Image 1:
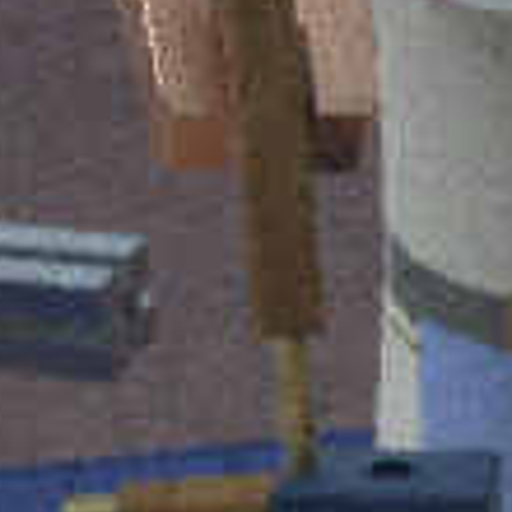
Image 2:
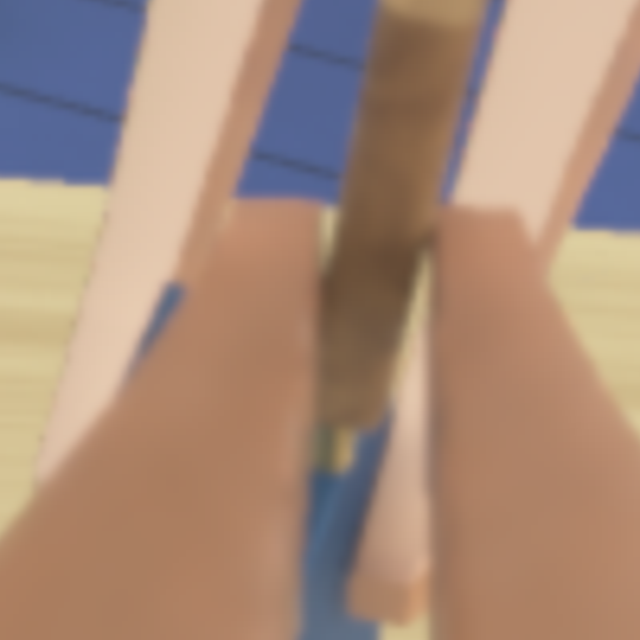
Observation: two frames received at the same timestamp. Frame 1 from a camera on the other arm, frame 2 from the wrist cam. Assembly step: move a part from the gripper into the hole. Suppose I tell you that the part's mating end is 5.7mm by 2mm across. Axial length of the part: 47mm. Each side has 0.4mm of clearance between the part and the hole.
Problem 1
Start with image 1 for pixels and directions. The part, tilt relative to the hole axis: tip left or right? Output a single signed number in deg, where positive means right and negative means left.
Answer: 5
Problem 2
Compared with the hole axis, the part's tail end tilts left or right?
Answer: left
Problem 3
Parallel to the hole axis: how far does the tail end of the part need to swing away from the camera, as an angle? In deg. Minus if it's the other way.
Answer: 0
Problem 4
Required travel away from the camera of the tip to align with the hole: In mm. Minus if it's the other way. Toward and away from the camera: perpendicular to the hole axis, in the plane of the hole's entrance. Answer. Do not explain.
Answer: 1.8
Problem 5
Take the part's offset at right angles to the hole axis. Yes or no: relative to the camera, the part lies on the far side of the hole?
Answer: No
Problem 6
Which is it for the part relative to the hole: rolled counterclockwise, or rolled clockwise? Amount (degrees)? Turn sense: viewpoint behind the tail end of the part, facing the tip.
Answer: counterclockwise, 9°
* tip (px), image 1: [301, 469]
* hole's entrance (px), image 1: [390, 469]
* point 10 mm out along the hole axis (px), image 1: [391, 317]
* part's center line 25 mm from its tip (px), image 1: [263, 77]
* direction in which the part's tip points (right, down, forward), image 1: [0.09, 0.97, 0.23]
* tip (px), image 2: [336, 431]
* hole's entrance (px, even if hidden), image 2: [226, 439]
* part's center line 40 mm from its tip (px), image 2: [426, 19]
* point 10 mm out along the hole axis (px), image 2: [222, 348]
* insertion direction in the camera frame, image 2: [-0.03, 0.55, 0.84]
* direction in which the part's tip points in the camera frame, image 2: [-0.12, 0.53, 0.84]
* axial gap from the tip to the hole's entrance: 0.3 mm
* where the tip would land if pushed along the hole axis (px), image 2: [336, 433]
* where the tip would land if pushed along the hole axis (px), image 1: [301, 473]
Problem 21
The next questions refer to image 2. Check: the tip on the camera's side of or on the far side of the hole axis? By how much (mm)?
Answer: far side, 0.3 mm
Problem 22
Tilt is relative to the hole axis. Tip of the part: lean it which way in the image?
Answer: Right
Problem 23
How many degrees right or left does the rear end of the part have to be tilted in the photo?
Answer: 5° left.
